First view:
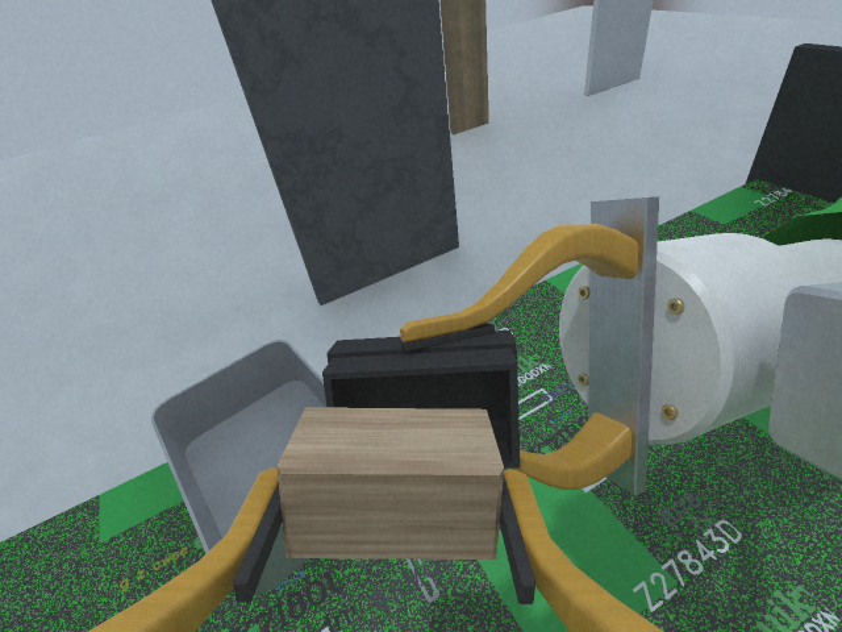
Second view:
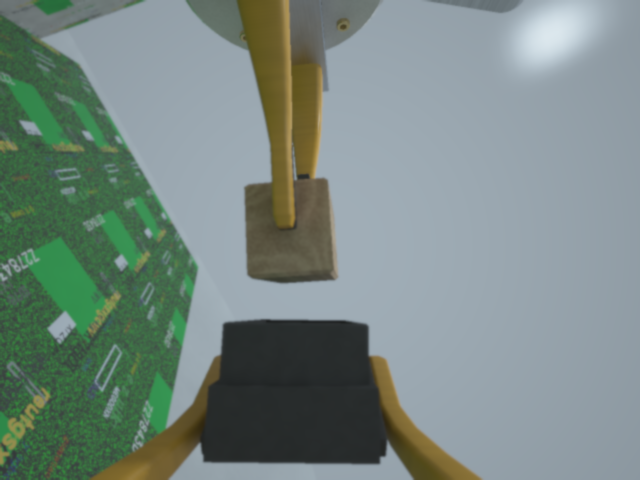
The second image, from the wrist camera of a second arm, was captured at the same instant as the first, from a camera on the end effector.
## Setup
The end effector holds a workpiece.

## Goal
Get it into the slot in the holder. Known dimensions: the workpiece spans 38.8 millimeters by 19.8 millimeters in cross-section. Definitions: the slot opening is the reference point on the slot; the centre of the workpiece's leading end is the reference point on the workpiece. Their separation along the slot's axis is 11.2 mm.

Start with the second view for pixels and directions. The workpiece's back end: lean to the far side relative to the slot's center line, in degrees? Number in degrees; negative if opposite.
-3

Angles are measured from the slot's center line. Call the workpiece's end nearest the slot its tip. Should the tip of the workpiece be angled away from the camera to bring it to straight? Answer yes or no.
no

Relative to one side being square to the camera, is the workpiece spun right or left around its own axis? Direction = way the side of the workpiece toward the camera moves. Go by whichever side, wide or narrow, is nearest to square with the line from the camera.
left

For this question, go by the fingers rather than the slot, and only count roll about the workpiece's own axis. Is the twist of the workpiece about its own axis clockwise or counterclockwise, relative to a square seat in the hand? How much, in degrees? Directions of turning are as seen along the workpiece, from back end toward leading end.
0°

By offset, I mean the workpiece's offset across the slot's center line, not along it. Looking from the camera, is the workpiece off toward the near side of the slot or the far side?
Far side

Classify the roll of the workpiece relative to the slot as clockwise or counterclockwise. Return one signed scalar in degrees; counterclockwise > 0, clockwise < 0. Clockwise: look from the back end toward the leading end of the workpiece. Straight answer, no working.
-5
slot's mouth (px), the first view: (422, 421)
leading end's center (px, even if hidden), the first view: (396, 446)
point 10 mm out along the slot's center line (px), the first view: (420, 441)
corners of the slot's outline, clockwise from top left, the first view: (330, 379), (509, 370), (512, 462), (341, 468)
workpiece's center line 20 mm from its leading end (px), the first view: (391, 508)
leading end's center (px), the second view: (301, 279)
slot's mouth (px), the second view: (301, 320)
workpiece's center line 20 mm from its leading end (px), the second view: (297, 210)
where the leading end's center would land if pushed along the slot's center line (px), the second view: (300, 320)
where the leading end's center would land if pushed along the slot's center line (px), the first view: (400, 423)

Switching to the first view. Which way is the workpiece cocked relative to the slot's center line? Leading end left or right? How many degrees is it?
left, 4°

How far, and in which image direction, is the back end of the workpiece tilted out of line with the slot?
4° to the right

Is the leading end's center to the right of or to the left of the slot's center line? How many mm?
left, 5.2 mm

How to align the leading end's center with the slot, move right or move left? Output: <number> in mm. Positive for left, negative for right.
-5.2
